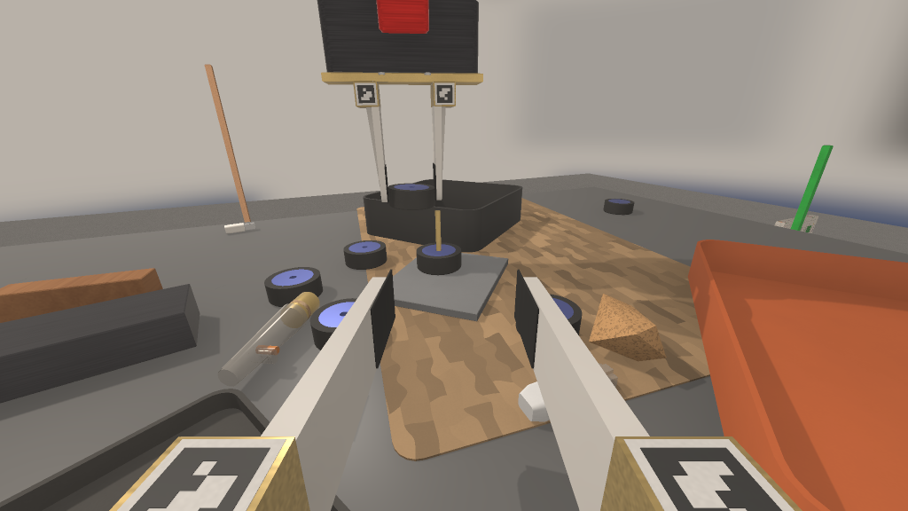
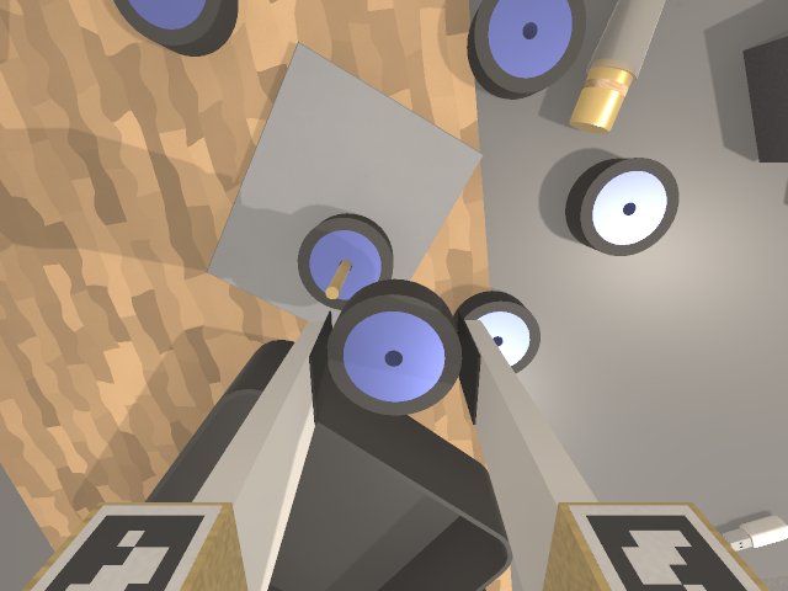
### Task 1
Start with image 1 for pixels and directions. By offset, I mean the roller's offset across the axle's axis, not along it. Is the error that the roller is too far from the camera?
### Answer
Yes
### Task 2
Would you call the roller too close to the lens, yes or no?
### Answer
No
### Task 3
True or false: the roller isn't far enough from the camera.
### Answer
False
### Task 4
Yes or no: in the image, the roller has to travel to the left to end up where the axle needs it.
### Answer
No
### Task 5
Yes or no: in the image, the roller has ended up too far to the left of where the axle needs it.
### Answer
Yes
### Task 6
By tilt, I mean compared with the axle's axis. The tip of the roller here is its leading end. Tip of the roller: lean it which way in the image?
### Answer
Right
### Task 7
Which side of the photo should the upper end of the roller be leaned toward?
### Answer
The left.
